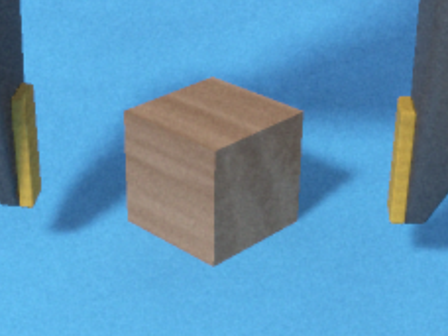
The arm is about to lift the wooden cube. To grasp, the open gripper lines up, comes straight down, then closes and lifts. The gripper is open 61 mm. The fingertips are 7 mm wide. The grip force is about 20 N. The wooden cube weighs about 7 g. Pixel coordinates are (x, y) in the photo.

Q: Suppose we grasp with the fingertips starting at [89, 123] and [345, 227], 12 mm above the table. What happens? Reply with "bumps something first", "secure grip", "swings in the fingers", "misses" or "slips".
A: secure grip
